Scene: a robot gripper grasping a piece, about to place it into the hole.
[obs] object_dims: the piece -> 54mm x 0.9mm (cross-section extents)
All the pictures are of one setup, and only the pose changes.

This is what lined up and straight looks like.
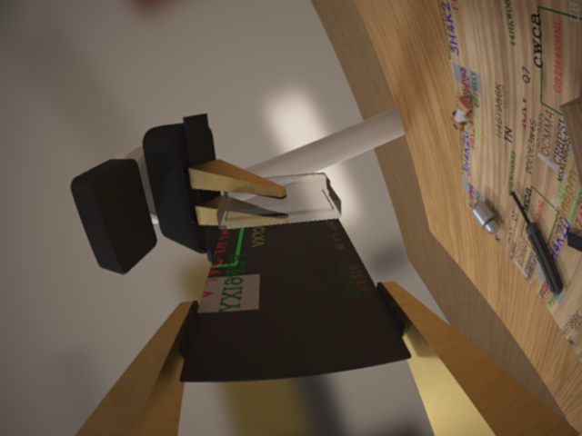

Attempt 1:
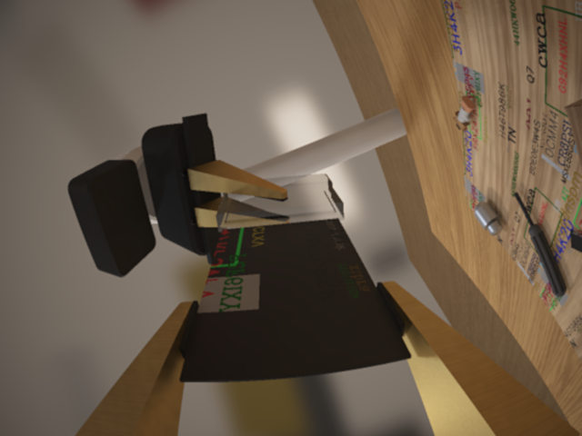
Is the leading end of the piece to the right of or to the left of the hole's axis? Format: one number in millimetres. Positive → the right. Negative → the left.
-0.3
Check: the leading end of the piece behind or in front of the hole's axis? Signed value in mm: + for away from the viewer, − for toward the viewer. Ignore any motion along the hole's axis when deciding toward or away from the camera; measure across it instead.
0.0
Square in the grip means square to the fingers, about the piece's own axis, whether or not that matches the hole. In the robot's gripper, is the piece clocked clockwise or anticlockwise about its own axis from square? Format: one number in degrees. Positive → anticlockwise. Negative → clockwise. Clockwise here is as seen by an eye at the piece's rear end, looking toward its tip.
0.0
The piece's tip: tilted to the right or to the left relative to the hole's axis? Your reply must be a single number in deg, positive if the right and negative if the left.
-0.2
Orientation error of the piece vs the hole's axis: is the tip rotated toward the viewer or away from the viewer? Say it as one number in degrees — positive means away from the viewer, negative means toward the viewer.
0.1
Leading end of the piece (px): (280, 224)
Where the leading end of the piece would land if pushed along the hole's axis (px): (279, 217)
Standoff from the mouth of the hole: 8.6 mm

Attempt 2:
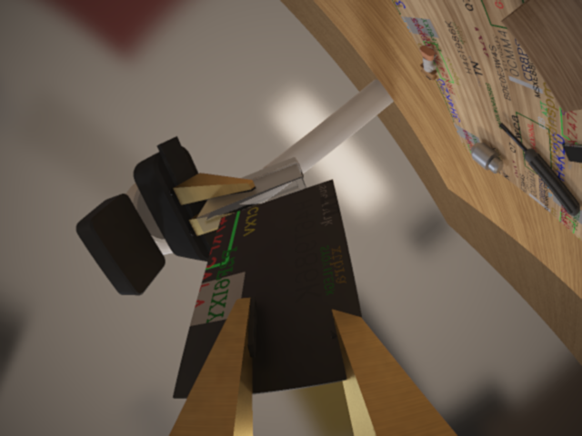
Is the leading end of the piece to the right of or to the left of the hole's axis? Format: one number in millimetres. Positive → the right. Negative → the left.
11.2
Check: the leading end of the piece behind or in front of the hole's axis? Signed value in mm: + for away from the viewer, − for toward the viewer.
-13.3
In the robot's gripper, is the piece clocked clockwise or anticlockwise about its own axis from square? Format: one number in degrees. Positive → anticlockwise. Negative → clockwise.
18.7
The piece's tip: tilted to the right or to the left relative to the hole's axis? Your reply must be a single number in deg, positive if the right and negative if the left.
1.9
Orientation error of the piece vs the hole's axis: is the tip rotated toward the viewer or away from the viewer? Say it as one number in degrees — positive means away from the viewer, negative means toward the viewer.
-15.0
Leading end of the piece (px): (274, 199)
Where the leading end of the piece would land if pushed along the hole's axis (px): (273, 183)
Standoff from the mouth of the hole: 28.6 mm

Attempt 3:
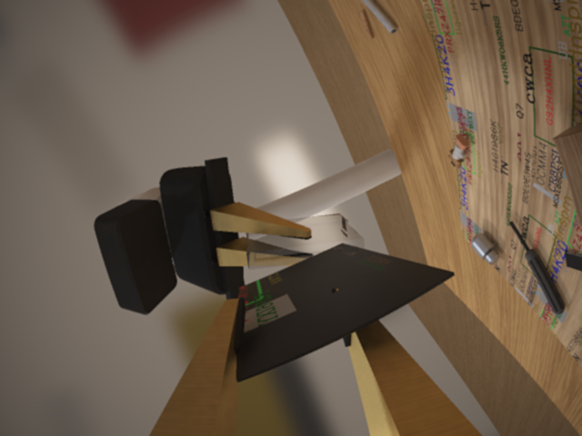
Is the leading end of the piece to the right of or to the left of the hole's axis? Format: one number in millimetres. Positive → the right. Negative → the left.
-9.2
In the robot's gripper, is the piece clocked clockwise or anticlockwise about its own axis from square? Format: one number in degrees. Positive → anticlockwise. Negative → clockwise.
16.8
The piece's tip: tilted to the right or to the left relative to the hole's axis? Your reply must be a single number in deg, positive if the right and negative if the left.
-7.2
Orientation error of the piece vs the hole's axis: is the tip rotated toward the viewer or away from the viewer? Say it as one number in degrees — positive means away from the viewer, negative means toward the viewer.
11.9
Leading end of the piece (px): (291, 266)
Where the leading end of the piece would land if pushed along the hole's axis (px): (288, 255)
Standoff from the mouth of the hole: 14.2 mm

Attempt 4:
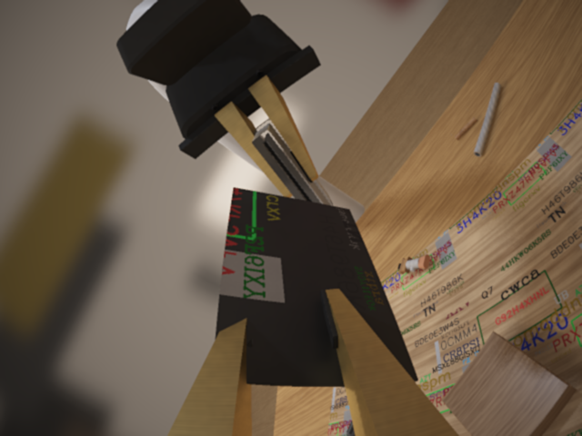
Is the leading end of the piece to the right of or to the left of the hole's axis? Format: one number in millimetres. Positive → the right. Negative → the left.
-3.6
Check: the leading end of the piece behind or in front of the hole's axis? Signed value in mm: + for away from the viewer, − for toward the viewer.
0.5
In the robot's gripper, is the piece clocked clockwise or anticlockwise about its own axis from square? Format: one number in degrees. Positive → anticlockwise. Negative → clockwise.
-18.8
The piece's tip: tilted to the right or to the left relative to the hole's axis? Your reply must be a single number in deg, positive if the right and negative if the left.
-0.4
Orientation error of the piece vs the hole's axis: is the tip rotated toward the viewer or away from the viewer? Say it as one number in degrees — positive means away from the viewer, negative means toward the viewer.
-11.6
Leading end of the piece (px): (293, 198)
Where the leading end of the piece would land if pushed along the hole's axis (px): (292, 190)
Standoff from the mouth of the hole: 12.0 mm

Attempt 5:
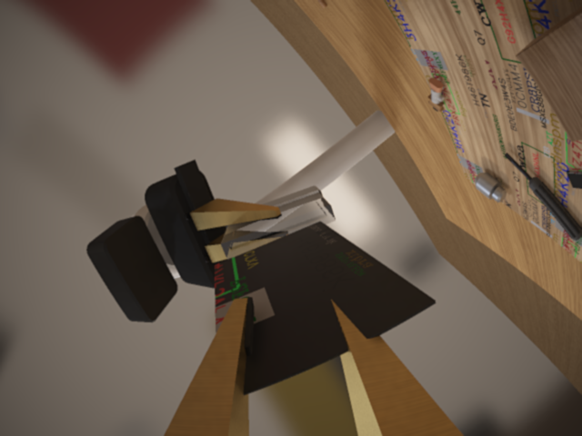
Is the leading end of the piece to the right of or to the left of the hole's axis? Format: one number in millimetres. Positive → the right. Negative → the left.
-5.4
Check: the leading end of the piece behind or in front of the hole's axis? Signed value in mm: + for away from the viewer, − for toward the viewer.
-1.7
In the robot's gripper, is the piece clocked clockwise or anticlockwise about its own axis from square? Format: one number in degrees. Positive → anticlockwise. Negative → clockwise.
14.7
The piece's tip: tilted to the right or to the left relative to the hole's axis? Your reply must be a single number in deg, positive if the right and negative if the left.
-8.7
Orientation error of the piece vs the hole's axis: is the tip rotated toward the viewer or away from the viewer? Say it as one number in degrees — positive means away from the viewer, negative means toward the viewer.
2.2
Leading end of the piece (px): (268, 243)
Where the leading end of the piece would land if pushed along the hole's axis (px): (267, 230)
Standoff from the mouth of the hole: 20.3 mm
